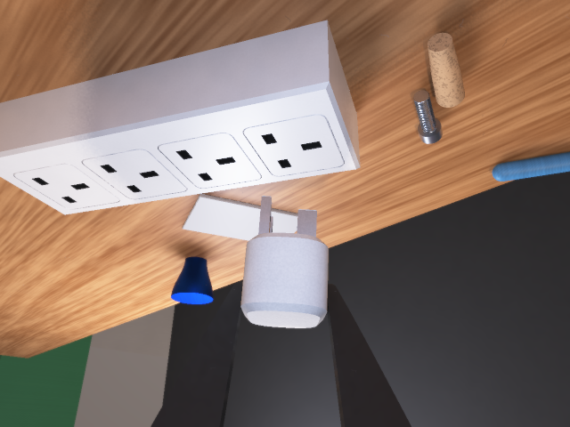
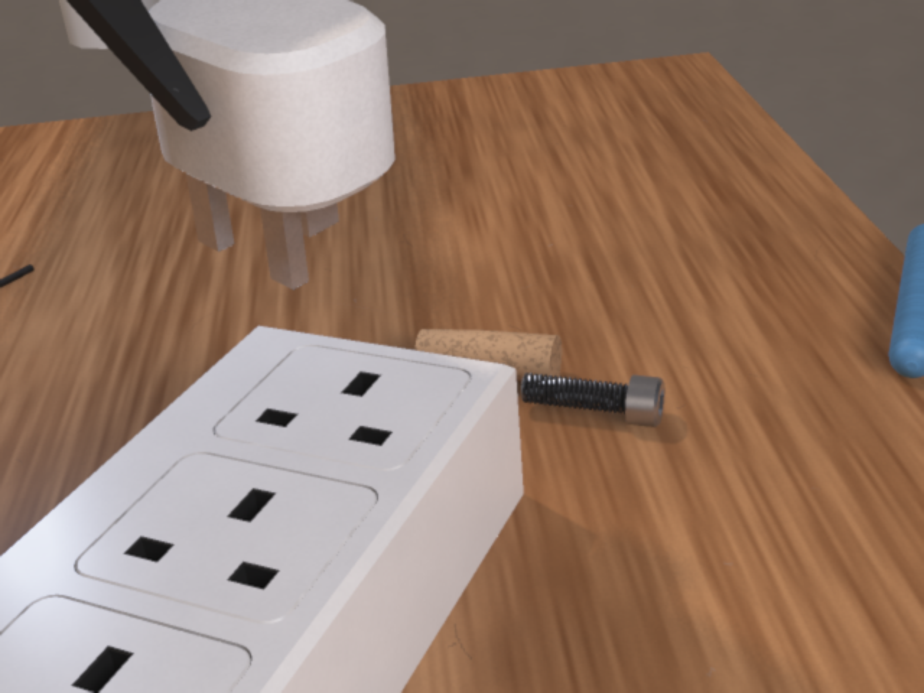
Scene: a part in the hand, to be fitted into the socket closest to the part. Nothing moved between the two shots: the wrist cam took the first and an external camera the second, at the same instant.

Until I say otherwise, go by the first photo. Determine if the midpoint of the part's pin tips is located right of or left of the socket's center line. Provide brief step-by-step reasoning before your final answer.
Tip at [289, 209], socket at [296, 148]
Gap along the axis ≈ 36.1 mm
Pushed straight in, it lands at [290, 140]
Its miss has a component of 5.3 px left
Scale that way ≈ 2.14 px/mm
Offset = 5.3 / 2.14 = 2.5 mm
So: Left

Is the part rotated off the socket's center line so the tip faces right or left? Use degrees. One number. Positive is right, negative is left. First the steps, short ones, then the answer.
Tip at [289, 209]
30 mm back along its center line: [285, 278]
If it were straight, that would be at [288, 276]
The difference has a component of 3.1 px left
At about 2.49 px/mm, that's 3.1 / 2.49 = 1.2 mm
Its tail end leans asin(1.2 / 30) = 2° that way, so its tip points right
So: 2

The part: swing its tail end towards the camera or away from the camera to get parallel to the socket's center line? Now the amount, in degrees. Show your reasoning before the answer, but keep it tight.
If it were straight, the part would be seen about 63° from end-on
It's seen about 68° from end-on
Its tail end leans 68 - 63 = 5° away from the camera, so its tip points towards the camera
So: 5 deg towards

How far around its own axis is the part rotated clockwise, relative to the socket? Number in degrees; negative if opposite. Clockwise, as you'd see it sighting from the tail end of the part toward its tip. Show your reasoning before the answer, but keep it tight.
Across its tip, its midline runs from [263, 208] to [316, 211]
Matched to the socket, that would run from [264, 211] to [315, 208]
So it's rolled about 19° clockwise
So: 19

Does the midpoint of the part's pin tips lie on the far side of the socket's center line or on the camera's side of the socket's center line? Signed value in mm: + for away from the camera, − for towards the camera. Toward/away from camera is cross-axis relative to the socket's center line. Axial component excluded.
-6.7
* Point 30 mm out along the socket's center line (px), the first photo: [295, 204]
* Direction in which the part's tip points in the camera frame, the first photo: [0.06, -0.93, 0.37]
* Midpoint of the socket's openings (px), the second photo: [344, 402]
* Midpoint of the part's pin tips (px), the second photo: [289, 243]
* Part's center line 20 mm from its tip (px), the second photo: [277, 150]
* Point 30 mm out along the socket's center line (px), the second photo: [326, 274]
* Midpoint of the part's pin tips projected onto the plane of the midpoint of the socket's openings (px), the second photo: [314, 397]

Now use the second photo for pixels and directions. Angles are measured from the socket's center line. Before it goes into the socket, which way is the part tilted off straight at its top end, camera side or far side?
Camera side

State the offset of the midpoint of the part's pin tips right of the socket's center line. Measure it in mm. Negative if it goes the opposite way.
-6.1

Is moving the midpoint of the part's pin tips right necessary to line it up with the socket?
Yes
